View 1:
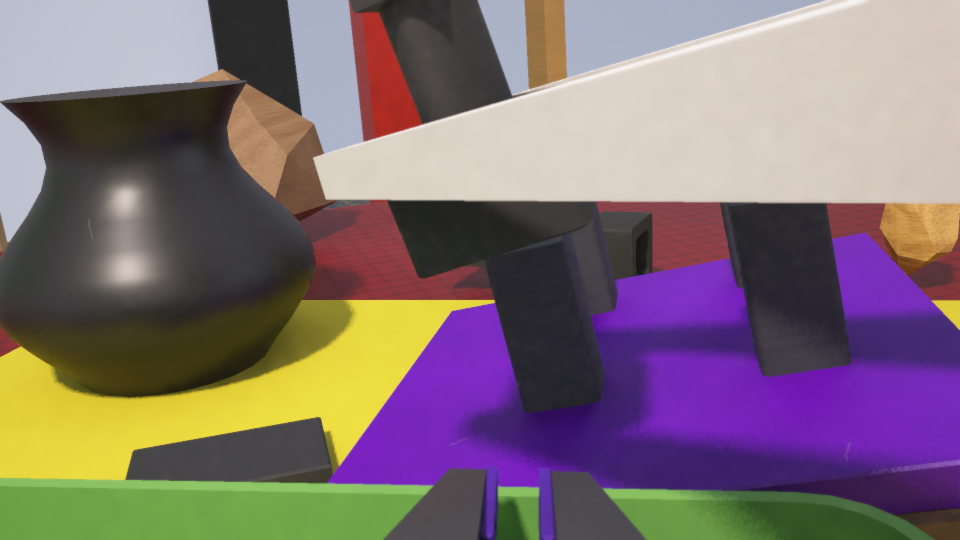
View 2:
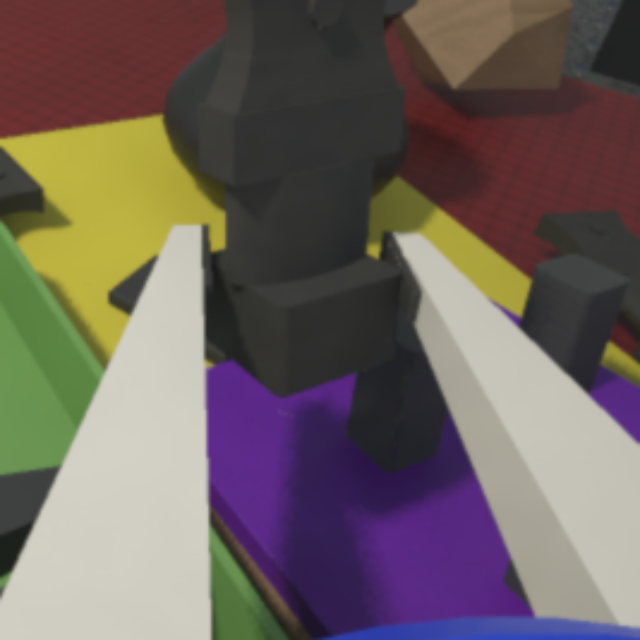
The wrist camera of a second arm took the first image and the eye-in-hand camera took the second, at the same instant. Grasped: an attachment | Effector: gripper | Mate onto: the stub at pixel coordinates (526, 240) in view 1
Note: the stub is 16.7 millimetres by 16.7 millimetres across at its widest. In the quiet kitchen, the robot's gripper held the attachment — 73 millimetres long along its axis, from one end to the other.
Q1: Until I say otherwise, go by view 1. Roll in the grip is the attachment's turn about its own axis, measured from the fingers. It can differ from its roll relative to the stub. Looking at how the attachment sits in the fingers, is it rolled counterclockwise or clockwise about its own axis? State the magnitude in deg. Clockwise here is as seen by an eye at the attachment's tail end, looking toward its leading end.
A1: Counterclockwise, 29.6 deg
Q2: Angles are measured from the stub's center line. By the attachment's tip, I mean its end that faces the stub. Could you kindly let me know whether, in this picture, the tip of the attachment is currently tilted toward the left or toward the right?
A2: The tip is tilted toward the right.
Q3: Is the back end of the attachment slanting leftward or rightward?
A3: It slants leftward.
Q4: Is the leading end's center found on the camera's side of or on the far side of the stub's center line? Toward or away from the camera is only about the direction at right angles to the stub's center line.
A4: Camera's side
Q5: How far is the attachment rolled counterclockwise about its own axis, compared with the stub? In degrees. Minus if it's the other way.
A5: -0.2
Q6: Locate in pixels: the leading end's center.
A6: [515, 231]
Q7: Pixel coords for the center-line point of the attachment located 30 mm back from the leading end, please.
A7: [446, 46]
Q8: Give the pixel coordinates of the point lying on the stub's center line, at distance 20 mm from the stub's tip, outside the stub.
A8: [503, 146]
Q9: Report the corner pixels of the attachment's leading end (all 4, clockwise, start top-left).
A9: [457, 234], [602, 186], [589, 226], [415, 282]
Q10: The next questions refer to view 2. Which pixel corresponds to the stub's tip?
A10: [415, 325]
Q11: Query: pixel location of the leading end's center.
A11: [295, 347]
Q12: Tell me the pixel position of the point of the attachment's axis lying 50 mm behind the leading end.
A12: [304, 89]
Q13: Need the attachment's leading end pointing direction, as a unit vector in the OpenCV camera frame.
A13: [0.05, 0.92, 0.39]
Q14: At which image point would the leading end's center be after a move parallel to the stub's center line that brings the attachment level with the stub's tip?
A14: [290, 390]
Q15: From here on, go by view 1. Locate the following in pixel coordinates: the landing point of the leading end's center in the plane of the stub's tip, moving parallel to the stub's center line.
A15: [531, 293]
